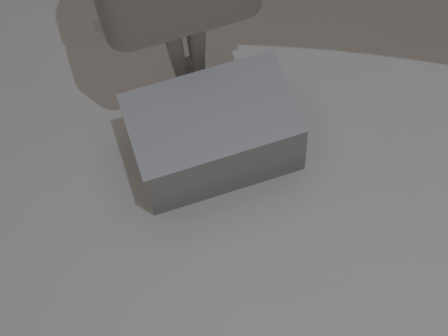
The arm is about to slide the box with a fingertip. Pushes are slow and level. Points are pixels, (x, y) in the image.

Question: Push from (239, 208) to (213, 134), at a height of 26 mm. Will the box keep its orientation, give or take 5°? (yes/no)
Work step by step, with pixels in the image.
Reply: In the image, it goes mostly up.
The center of mass is at (213, 132).
The push's line passes through the center of mass.
Pushing up, through the center of mass, slides it with almost no turn.
Answer: yes
